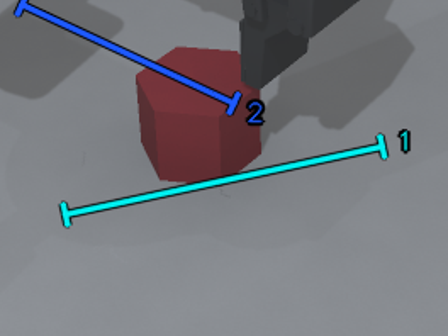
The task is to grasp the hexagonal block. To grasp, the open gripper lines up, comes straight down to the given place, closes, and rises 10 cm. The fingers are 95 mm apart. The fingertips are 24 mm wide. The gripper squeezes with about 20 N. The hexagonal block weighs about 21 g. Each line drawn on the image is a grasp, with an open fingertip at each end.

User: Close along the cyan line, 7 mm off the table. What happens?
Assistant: It slips out as the fingers close.
